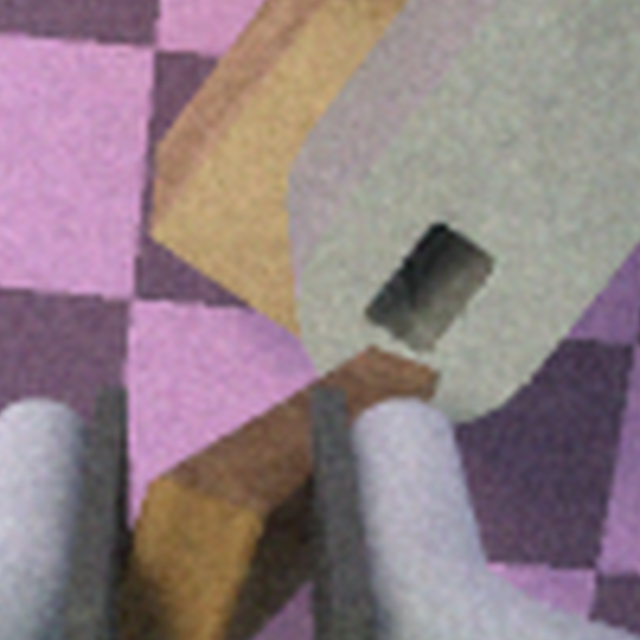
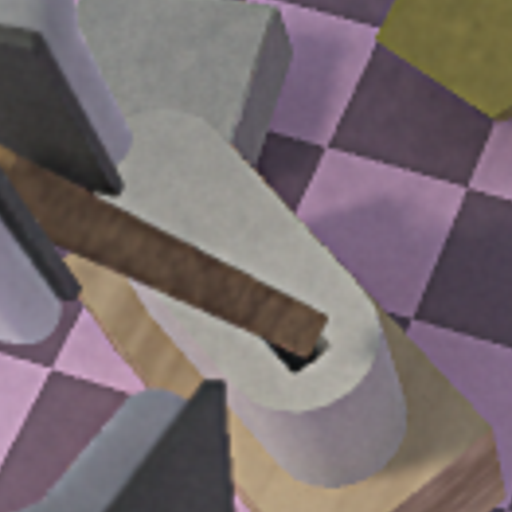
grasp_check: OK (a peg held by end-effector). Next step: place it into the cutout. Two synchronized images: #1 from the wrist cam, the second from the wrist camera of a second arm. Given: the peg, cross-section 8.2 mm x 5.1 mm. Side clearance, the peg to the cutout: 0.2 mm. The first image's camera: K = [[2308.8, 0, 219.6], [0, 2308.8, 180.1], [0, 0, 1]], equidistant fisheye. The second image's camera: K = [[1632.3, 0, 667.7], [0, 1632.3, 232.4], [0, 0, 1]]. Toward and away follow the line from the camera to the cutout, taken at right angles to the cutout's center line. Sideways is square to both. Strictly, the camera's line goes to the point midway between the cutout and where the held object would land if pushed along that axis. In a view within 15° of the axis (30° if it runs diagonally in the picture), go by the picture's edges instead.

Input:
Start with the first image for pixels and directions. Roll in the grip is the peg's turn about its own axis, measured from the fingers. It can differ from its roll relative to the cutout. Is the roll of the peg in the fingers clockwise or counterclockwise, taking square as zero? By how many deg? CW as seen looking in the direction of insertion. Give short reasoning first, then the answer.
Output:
Across its tip, its midline runs from (348, 402) to (422, 430)
Square in the fingers, that would run from (346, 415) to (424, 417)
So it's rolled about 19° clockwise
Answer: Clockwise, 19 degrees
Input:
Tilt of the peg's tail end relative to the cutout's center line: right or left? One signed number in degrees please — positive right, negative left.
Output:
-10
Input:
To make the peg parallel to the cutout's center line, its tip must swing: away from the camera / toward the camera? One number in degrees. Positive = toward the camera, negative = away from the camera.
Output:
17
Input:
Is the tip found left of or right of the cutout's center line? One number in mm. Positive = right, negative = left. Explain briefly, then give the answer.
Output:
Tip at (385, 416), cutout at (431, 290)
Gap along the axis ≈ 14.0 mm
Pushed straight in, it lands at (371, 342)
Its miss has a component of 70.7 px left
Scale that way ≈ 14.27 px/mm
Offset = 70.7 / 14.27 = 5.0 mm
Answer: -5.0
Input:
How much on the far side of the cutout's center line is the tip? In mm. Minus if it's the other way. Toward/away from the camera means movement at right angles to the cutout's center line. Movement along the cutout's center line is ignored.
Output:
2.8
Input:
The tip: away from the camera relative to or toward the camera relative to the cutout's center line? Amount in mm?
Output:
Away, 2.8 mm
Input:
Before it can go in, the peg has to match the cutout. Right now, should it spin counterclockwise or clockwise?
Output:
clockwise
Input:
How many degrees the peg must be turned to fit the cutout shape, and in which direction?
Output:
18° clockwise
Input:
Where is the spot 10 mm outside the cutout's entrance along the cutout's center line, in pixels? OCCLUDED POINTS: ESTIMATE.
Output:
(445, 338)
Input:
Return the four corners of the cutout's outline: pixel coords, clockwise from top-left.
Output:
(437, 219), (500, 264), (425, 359), (362, 316)
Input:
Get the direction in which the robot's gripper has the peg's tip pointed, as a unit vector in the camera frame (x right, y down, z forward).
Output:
[0.23, -0.03, 0.97]
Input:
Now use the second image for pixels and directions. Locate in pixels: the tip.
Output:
(290, 323)
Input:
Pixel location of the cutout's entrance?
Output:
(291, 334)
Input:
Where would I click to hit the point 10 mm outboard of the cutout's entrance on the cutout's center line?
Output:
(275, 298)
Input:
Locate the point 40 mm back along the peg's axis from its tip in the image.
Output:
(70, 216)
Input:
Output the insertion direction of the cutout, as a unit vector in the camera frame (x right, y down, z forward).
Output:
[-0.02, 0.46, 0.89]
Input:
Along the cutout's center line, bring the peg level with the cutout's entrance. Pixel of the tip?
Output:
(312, 373)
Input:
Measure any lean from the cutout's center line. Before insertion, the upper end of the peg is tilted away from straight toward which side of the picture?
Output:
Left
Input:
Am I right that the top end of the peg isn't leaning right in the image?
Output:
Yes
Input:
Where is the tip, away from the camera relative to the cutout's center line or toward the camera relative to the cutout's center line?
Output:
Toward
